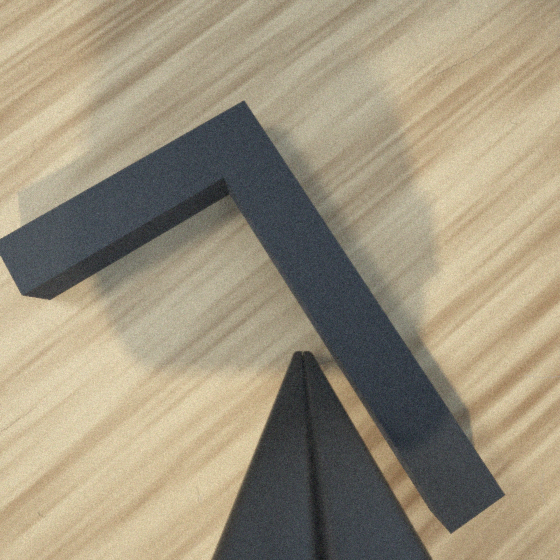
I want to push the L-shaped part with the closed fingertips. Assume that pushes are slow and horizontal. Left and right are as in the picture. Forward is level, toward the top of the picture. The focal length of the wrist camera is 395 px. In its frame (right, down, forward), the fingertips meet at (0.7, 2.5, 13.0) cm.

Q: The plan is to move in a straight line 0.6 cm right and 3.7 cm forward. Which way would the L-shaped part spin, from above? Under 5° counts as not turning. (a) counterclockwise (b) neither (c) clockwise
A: a
